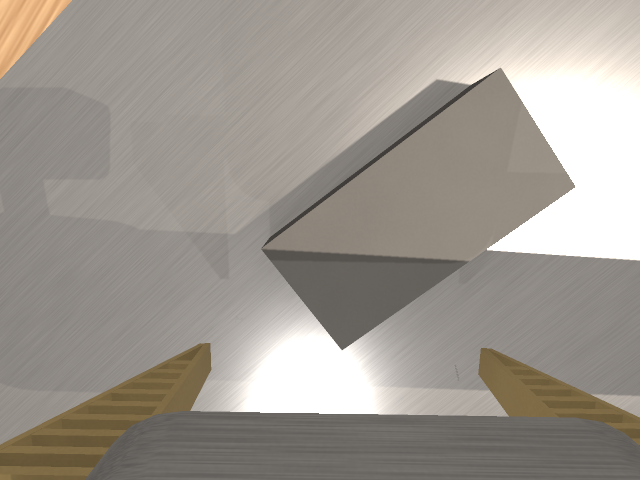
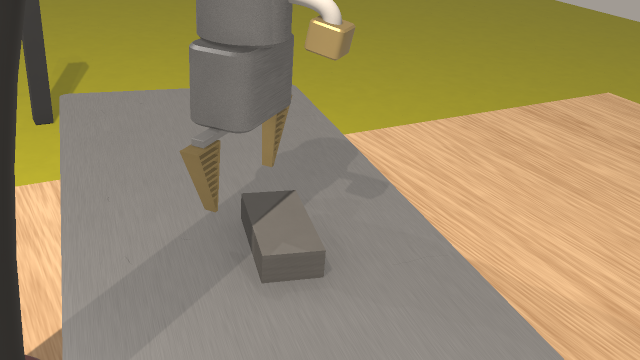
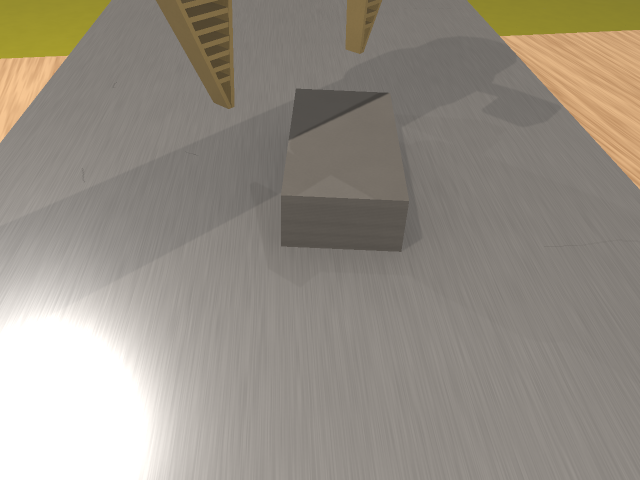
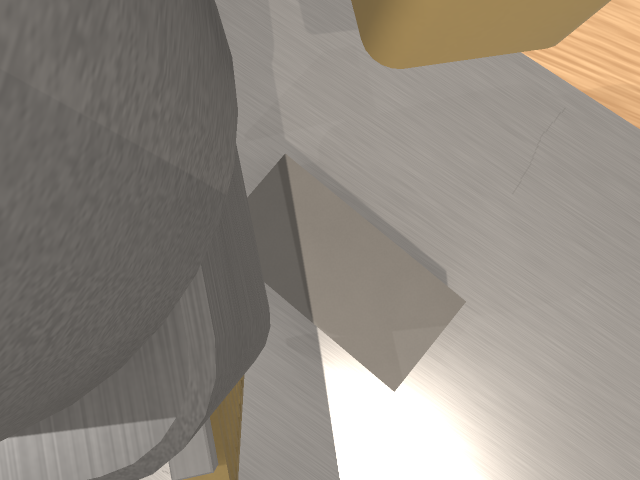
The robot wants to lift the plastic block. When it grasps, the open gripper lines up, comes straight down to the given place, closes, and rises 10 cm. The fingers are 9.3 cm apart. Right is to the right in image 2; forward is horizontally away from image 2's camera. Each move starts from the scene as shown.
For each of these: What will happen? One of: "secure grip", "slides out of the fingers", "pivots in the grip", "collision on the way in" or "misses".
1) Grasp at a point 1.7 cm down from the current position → slides out of the fingers
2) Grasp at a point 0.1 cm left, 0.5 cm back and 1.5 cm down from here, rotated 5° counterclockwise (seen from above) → slides out of the fingers
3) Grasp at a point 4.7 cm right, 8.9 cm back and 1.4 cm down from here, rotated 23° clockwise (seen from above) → slides out of the fingers
